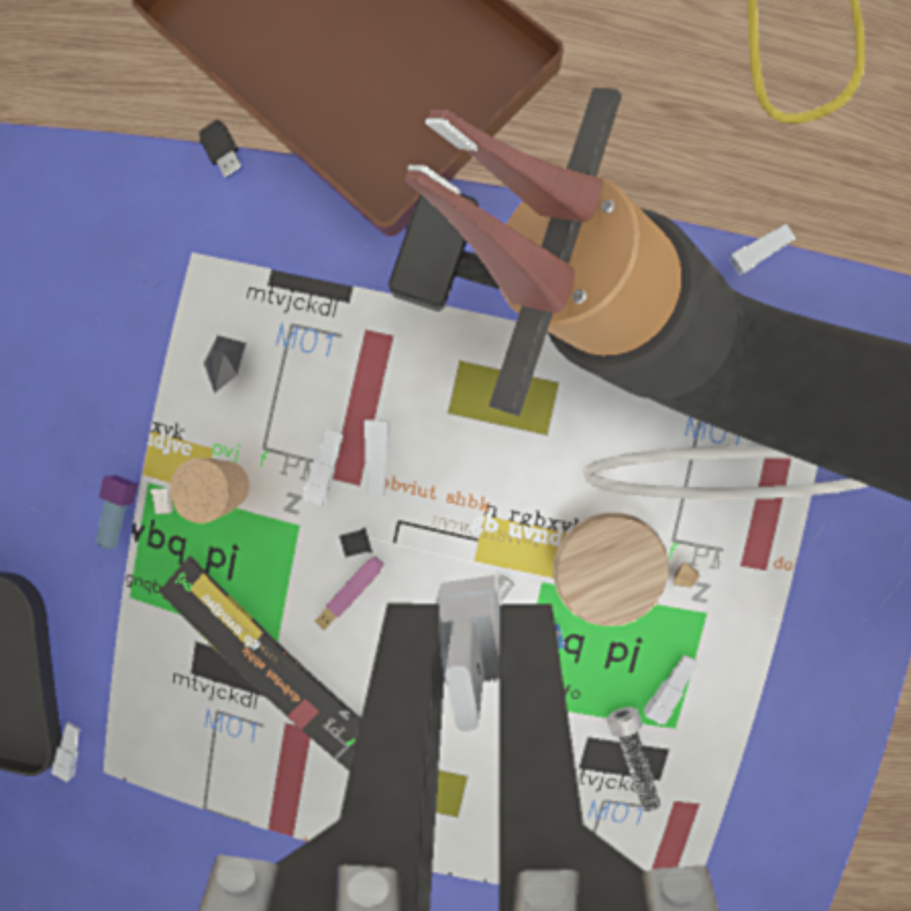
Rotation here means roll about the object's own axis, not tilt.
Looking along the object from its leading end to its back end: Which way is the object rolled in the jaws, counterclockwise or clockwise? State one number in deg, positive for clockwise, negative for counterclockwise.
9.2

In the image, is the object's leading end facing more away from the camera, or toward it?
away
